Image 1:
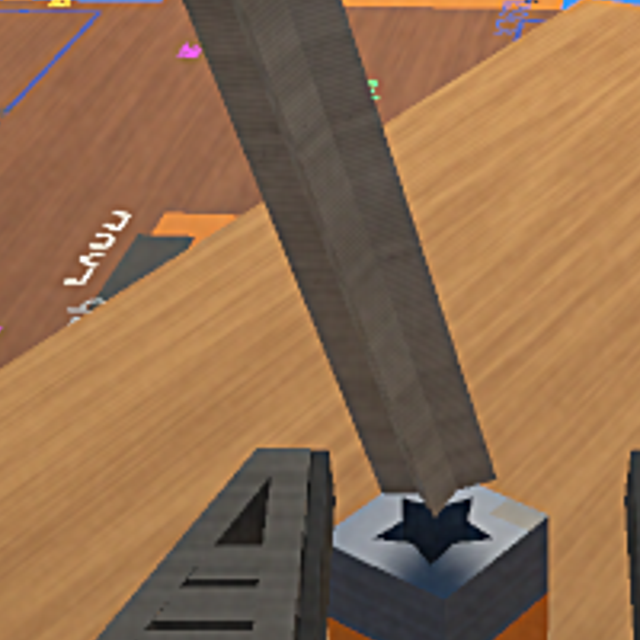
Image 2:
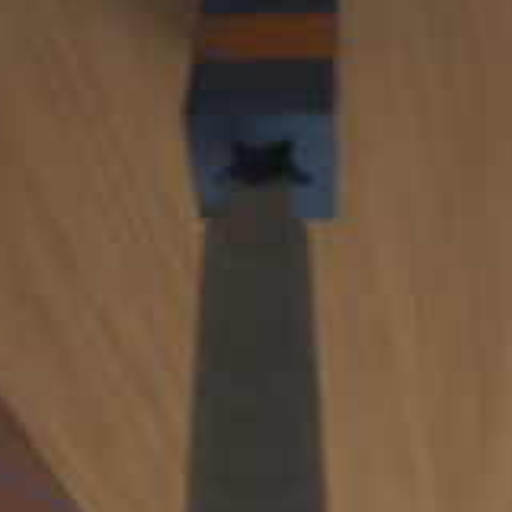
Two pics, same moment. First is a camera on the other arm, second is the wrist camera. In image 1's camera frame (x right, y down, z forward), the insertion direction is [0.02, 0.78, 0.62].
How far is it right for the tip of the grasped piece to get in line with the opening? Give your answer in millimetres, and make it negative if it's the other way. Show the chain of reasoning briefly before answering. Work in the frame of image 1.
Tip at (441, 475), opening at (434, 526)
Gap along the axis ≈ 7.9 mm
Pushed straight in, it lands at (443, 524)
Its miss has a component of 9.5 px right
Scale that way ≈ 7.53 px/mm
Offset = 9.5 / 7.53 = 1.3 mm
=> -1.3
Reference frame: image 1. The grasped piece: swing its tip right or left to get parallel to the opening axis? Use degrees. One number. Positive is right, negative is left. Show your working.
Tip at (441, 475)
50 mm back along its center line: (322, 143)
If it were straight, that would be at (425, 98)
The difference has a component of 103.5 px left
At about 9.27 px/mm, that's 103.5 / 9.27 = 11.2 mm
Its rear end leans asin(11.2 / 50) = 13° that way, so its tip points right
=> -13
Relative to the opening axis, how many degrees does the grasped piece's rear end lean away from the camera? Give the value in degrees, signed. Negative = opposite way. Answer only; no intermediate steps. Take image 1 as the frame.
-8
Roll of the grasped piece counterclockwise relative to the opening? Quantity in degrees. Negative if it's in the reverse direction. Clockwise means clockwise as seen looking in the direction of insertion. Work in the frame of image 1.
-4
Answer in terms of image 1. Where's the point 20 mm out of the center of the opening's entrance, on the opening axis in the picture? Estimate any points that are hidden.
(428, 397)
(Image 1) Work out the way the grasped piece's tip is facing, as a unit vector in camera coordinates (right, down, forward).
[0.24, 0.66, 0.71]
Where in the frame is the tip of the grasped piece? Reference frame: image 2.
(255, 212)
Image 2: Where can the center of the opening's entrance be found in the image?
(262, 169)
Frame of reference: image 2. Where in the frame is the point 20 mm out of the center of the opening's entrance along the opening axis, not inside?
(254, 268)
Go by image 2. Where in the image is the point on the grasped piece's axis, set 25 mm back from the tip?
(255, 312)
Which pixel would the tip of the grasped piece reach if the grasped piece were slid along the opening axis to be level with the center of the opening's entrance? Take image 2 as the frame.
(259, 175)
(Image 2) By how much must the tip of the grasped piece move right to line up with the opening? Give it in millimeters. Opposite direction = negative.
0.5
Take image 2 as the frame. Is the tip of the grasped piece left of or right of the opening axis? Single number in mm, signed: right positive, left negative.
-0.5
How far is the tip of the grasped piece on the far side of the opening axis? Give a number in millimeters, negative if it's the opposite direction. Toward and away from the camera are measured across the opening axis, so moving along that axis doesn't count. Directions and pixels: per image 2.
1.3
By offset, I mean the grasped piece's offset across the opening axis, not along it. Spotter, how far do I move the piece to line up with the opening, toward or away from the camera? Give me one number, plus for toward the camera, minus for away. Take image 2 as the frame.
+1.3 mm
